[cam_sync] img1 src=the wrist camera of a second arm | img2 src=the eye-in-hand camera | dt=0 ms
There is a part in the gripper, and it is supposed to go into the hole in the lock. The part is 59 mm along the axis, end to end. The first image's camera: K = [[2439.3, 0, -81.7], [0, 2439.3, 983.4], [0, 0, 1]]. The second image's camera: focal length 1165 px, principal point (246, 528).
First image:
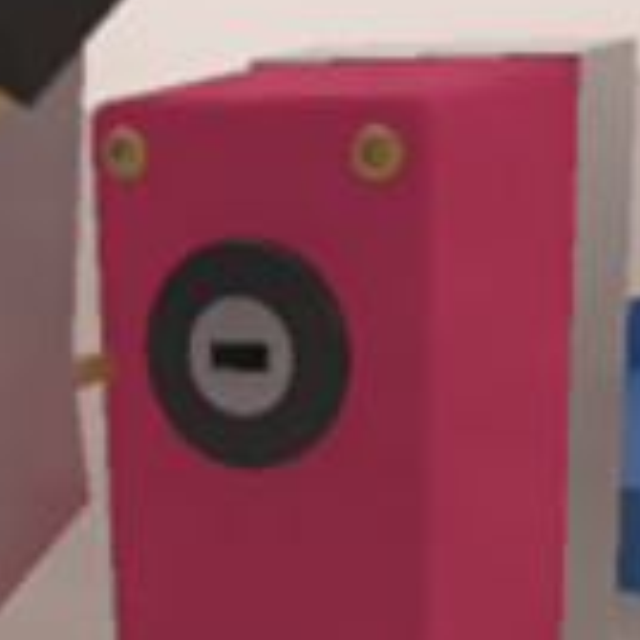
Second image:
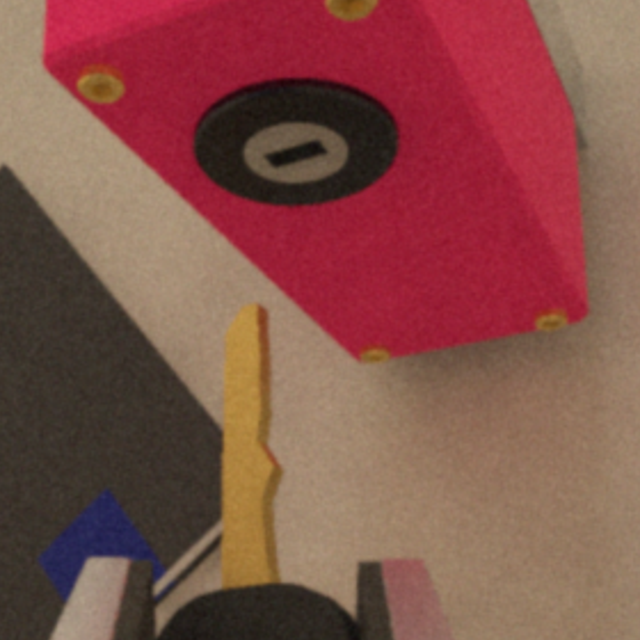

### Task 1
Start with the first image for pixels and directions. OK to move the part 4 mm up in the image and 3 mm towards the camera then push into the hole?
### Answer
Not yet. That move goes the wrong way. Twist the part 4° clockwise, as seen from its tail end. Shift the part 4 mm down in the image and 3 mm towards the camera. Then slide it straight in.
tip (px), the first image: (105, 364)
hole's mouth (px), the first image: (240, 356)
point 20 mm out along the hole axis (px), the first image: (144, 394)
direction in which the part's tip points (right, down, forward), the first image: [0.59, -0.38, 0.71]
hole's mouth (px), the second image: (295, 153)
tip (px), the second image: (255, 308)
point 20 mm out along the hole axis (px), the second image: (296, 303)
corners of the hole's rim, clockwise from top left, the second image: (262, 154), (318, 138), (329, 152), (274, 168)
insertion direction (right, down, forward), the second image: [0.01, -0.96, 0.26]
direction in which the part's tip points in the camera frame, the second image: [0.01, -0.96, 0.26]
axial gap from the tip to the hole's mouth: 21 mm
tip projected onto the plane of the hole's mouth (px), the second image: (256, 148)
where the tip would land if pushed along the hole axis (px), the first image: (208, 326)

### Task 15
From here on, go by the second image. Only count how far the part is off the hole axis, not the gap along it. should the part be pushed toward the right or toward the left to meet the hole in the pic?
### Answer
toward the right

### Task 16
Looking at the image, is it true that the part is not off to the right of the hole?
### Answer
Yes
